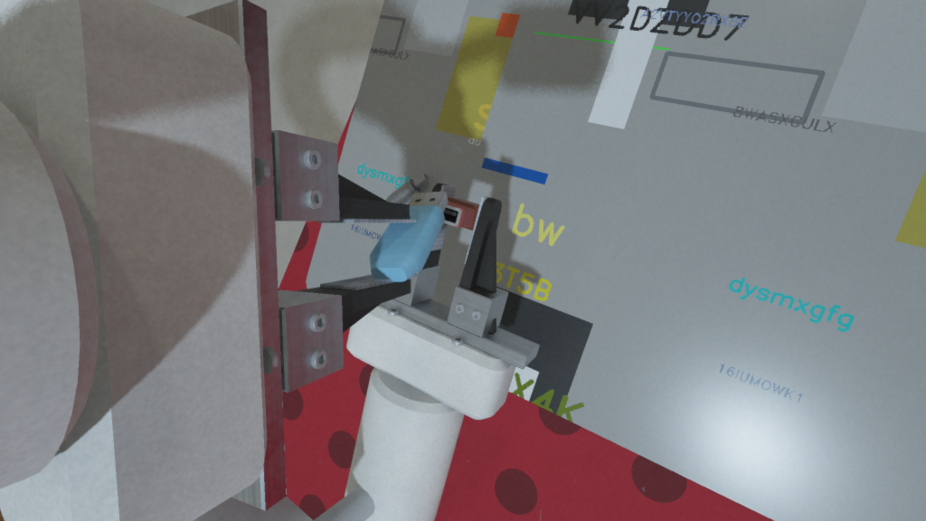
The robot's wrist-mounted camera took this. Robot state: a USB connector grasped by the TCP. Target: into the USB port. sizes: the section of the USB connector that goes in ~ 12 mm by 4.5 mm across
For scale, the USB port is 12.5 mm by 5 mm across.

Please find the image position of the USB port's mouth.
(443, 213)

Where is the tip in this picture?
(431, 197)

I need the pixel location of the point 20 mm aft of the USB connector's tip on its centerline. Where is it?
(413, 229)

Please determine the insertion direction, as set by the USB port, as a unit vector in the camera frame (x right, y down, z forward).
[0.44, -0.08, 0.90]

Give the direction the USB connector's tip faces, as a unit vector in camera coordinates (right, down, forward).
[0.22, -0.61, 0.76]

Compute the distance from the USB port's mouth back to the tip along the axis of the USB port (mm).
17.9

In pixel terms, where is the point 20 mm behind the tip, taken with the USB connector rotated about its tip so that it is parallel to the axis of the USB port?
(399, 194)

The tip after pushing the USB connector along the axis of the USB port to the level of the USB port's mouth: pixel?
(454, 199)

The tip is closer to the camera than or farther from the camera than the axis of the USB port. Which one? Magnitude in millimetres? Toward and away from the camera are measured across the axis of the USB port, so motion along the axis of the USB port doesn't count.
4.3 mm closer

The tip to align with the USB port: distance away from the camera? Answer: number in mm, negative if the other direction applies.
4.3

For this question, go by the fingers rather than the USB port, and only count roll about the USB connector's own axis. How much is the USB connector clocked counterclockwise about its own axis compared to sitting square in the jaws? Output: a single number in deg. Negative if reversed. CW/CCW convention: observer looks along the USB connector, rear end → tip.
3

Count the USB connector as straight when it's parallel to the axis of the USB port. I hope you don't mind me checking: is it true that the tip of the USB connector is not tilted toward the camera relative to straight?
Yes

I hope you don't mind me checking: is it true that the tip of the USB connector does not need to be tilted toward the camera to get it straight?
No

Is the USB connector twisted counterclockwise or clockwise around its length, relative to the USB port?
Counterclockwise

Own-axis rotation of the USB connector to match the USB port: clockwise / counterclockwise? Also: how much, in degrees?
17° clockwise

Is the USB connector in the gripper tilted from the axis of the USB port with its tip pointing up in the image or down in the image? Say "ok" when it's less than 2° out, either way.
Up

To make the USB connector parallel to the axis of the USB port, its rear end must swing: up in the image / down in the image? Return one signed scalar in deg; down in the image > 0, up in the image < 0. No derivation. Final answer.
-32

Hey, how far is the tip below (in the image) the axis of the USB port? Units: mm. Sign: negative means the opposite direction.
-5.6

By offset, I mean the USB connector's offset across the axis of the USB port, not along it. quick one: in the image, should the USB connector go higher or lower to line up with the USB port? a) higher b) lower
b
